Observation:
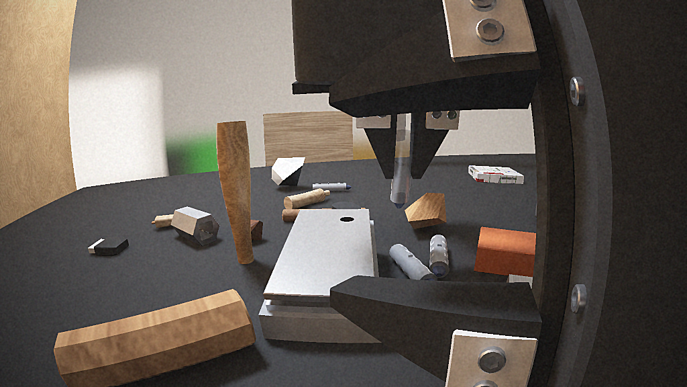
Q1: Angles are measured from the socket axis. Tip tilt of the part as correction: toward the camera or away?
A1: As correction, the tip should be tilted 8.7° toward the camera.
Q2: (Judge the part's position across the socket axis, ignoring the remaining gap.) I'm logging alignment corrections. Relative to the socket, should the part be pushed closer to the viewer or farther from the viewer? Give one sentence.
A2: It should be pushed closer to the viewer.
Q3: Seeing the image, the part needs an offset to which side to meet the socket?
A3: The left
